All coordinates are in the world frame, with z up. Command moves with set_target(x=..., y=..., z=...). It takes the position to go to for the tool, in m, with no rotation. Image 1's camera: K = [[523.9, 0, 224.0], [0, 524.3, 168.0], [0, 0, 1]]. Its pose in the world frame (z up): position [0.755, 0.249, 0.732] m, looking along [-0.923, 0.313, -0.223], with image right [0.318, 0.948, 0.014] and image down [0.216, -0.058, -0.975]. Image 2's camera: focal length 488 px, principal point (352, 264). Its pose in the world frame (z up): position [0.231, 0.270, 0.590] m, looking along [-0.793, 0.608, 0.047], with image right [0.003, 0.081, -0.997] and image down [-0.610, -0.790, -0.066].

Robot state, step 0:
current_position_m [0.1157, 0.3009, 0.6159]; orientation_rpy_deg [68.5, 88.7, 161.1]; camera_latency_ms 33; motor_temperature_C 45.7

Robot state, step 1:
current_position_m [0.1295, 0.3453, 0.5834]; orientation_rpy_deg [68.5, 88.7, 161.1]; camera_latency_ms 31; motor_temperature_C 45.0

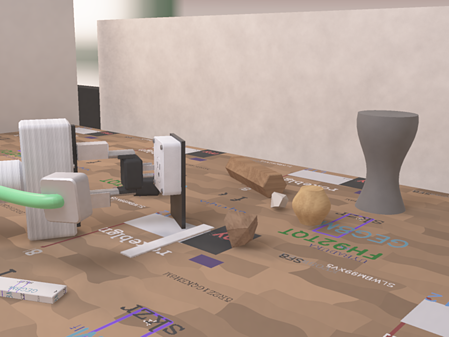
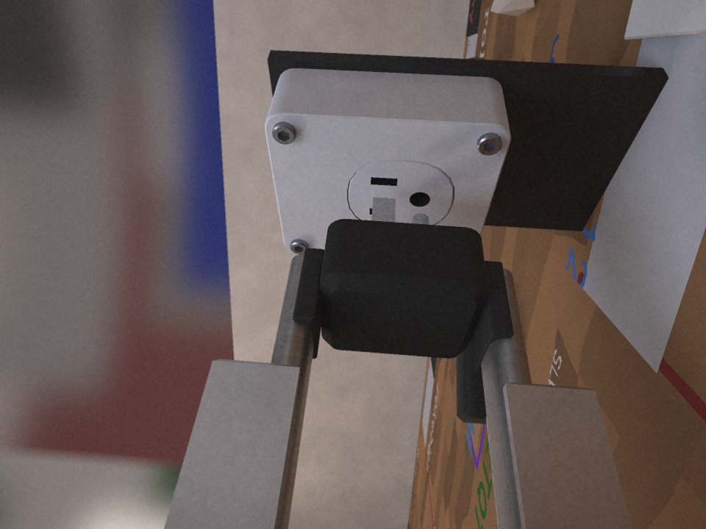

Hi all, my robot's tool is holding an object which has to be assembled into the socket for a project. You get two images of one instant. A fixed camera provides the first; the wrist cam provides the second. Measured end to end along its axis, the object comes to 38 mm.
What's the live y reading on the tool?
0.3453

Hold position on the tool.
set_target(x=0.1295, y=0.3453, z=0.5834)
